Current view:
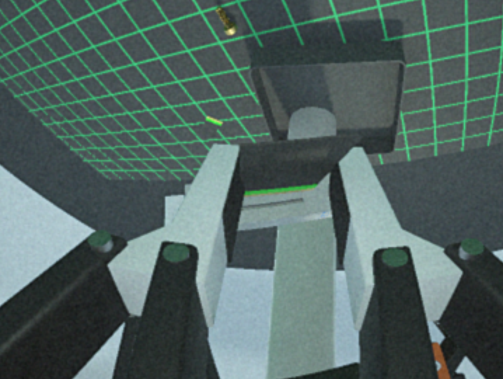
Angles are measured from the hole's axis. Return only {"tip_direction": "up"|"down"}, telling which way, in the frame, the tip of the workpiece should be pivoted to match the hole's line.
{"tip_direction": "down"}

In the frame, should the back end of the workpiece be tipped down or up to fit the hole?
up

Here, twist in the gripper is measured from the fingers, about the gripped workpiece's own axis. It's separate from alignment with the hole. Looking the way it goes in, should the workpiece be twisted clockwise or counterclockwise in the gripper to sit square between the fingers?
It should be twisted clockwise in the gripper.

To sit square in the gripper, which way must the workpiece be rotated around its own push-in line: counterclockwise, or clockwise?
It must be rotated clockwise, by 9 degrees.

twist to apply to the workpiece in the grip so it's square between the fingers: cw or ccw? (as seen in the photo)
cw

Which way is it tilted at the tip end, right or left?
left

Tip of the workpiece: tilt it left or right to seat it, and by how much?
Right by 4°

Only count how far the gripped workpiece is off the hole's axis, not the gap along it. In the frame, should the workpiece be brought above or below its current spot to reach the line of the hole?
Below

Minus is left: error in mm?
2.8 mm

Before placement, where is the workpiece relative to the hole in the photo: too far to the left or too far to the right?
It's too far to the right.

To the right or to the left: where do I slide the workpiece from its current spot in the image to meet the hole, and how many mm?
To the left, 2.8 mm
